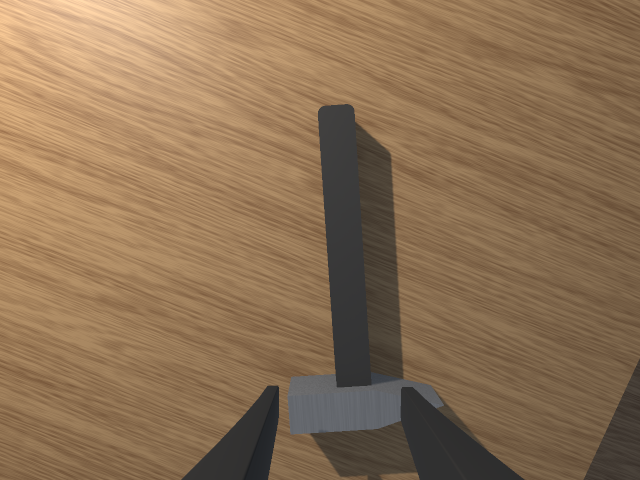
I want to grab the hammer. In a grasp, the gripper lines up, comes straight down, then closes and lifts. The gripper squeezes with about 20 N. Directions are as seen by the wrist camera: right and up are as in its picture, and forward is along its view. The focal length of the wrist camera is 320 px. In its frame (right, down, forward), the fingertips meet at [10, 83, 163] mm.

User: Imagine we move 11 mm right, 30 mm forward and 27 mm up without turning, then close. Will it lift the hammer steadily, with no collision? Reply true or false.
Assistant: true

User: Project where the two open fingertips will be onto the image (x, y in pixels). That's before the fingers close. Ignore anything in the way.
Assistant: [304, 331] and [407, 332]

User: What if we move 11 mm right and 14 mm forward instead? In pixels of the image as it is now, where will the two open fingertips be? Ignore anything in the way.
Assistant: [302, 388] and [414, 390]

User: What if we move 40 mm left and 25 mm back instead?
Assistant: [178, 431] and [322, 432]

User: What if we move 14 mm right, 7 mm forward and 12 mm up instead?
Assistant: [307, 372] and [424, 373]

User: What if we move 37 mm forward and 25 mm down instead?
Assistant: [286, 410] and [385, 411]

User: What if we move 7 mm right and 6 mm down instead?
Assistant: [292, 414] and [414, 415]

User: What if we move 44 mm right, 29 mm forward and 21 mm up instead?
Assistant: [358, 341] and [461, 343]

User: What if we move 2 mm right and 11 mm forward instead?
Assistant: [286, 391] and [400, 392]
